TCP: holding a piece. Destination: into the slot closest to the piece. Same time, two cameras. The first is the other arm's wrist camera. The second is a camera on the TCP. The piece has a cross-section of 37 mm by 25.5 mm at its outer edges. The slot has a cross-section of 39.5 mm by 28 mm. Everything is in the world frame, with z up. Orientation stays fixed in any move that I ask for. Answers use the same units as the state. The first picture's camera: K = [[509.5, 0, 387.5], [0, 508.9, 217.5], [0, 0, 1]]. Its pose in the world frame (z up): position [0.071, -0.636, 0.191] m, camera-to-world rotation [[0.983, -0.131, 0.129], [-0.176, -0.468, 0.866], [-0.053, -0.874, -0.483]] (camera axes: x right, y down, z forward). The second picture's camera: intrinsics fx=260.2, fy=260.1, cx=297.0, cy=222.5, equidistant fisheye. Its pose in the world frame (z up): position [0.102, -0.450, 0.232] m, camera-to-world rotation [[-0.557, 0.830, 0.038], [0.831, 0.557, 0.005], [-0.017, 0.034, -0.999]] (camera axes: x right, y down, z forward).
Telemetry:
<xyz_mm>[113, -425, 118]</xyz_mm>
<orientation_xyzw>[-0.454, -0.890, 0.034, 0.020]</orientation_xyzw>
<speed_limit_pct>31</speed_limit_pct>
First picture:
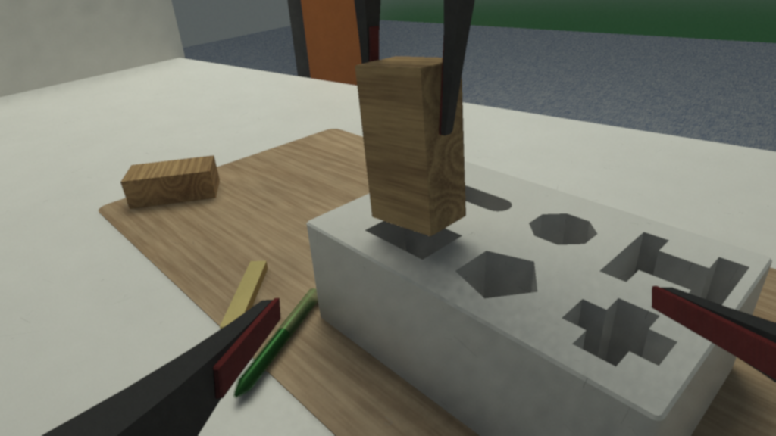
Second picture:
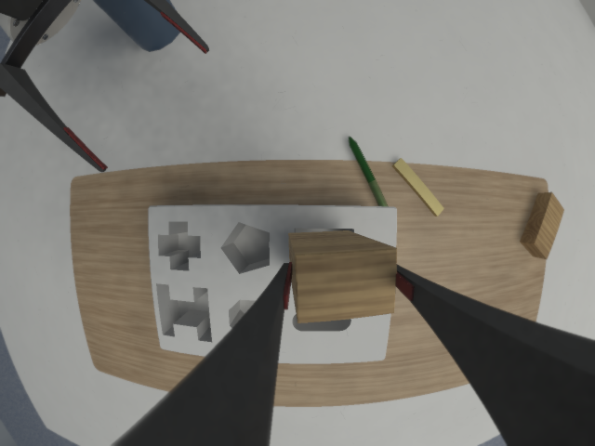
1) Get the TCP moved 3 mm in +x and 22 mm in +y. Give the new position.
[116, -403, 118]

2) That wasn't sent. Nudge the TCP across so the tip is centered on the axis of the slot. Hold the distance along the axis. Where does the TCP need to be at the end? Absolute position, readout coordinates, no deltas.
[111, -422, 118]
